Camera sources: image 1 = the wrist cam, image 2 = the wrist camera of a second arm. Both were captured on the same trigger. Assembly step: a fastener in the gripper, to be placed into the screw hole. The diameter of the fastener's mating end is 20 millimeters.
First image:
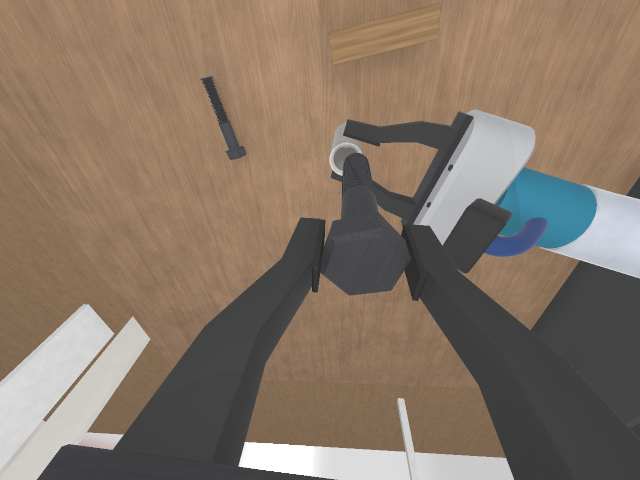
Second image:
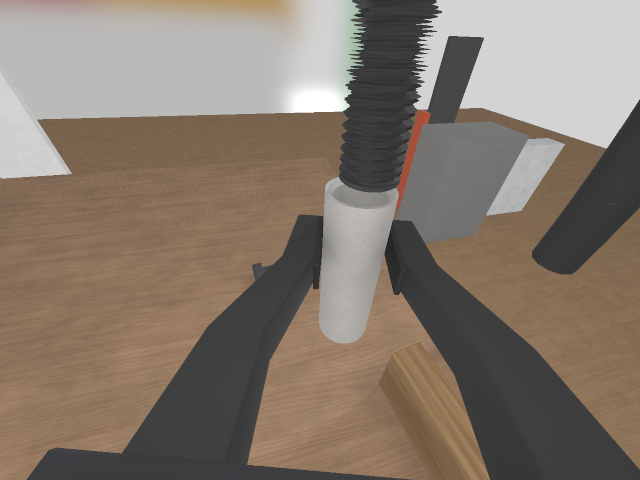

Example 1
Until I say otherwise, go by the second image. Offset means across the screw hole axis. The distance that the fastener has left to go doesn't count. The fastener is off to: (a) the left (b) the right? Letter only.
b
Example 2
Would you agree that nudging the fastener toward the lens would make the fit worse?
Yes
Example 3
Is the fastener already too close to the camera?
Yes
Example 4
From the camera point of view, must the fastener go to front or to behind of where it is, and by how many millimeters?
To behind, 8 mm
